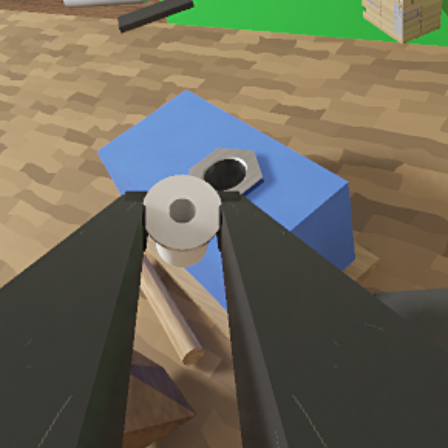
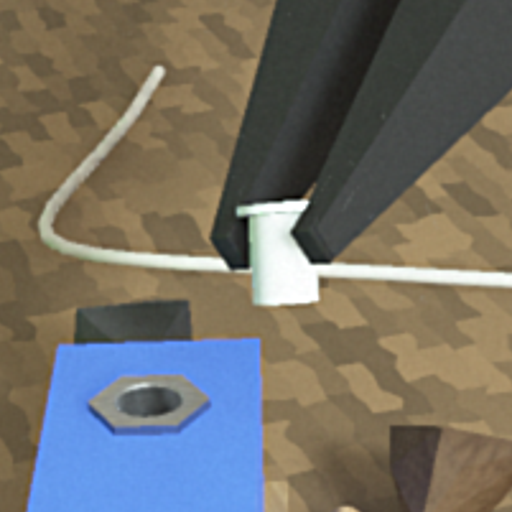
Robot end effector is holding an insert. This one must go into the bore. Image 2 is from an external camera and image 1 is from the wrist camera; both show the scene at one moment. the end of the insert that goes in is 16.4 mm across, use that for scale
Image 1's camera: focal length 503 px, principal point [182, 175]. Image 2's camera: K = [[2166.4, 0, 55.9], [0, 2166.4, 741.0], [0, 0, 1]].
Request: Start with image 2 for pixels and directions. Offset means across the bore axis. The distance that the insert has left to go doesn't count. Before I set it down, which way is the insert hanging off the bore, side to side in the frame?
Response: Right
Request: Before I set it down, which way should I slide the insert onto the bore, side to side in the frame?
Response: Left
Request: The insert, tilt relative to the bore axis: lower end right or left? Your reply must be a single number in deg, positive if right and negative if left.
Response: 1.2
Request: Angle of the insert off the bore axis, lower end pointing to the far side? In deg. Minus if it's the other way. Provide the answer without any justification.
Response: -24.0
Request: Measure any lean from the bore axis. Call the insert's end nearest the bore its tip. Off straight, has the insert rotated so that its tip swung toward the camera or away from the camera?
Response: Toward the camera
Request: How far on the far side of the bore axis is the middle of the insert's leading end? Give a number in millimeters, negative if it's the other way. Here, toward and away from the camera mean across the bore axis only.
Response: 23.6
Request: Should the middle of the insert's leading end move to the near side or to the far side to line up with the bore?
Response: Near side
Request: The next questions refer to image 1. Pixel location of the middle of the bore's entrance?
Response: [224, 173]
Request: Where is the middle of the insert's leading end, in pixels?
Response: [182, 242]
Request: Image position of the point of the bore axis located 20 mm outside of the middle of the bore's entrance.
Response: [211, 134]
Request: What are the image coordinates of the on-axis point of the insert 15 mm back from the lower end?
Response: [182, 224]
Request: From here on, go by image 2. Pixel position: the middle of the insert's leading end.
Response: [285, 302]
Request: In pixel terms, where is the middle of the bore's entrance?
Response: [148, 399]
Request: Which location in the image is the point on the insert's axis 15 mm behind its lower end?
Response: [282, 242]
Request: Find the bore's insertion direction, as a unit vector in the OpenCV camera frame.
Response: [0.08, 0.80, 0.60]
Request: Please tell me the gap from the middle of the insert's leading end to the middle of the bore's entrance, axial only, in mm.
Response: 13.4 mm
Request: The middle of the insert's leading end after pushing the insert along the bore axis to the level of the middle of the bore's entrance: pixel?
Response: [286, 349]
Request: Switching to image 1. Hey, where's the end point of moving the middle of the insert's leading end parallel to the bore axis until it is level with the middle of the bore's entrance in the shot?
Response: [193, 266]
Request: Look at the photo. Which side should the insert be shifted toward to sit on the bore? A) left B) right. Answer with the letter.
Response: B
